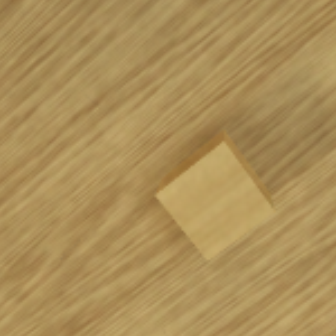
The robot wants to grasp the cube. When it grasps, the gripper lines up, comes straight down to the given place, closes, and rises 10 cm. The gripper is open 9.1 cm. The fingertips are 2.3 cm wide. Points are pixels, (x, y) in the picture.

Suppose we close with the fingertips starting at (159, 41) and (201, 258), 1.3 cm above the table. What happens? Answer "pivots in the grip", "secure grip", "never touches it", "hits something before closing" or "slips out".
secure grip
